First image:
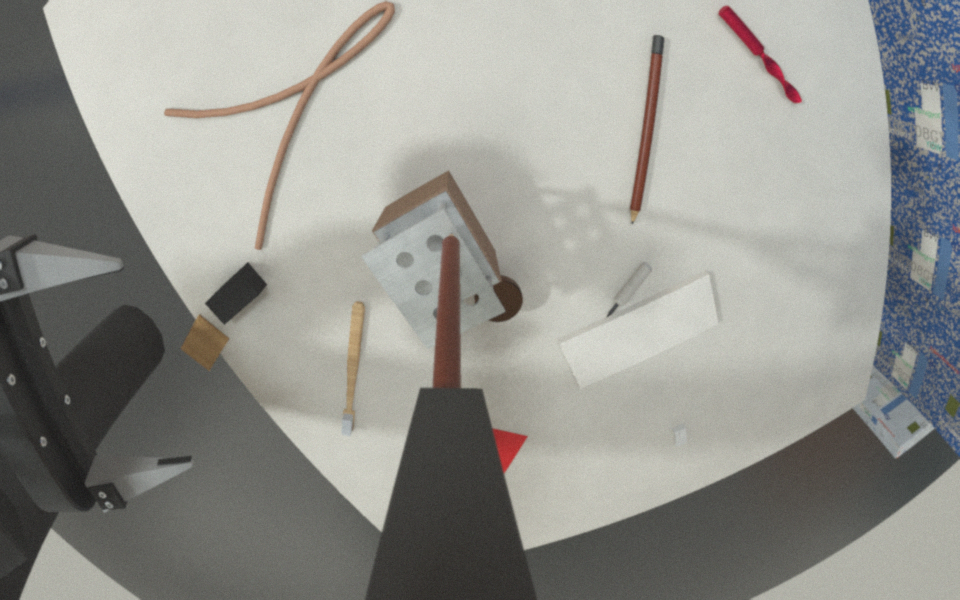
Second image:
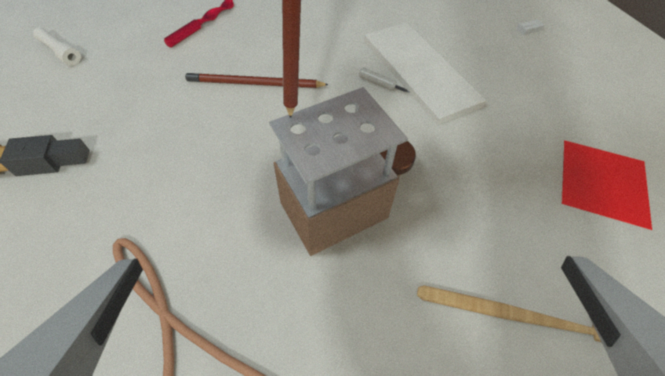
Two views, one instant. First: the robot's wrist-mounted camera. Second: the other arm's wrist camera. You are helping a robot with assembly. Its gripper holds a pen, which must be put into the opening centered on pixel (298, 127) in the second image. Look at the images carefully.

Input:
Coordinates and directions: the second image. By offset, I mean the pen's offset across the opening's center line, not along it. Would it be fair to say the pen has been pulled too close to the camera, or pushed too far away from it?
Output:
pushed
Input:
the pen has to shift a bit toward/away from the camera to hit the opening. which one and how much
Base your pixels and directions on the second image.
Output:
toward, 9 mm
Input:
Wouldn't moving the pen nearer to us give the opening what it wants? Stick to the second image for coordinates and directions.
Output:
Yes
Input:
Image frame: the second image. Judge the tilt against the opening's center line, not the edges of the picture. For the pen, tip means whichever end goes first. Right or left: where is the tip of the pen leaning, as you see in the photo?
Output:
left
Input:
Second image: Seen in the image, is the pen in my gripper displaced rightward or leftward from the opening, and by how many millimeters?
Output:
Leftward, 4 mm
